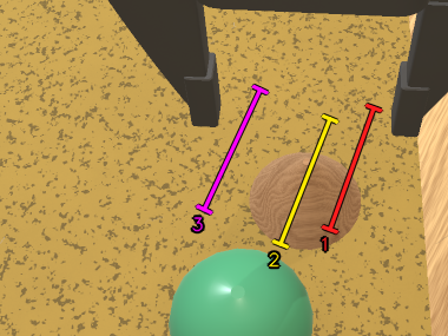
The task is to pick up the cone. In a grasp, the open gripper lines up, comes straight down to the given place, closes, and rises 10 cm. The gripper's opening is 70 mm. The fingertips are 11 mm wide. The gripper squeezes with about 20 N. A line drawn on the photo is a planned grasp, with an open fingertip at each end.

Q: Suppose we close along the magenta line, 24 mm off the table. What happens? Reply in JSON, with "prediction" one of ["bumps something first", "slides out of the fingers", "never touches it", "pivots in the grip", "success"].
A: {"prediction": "never touches it"}
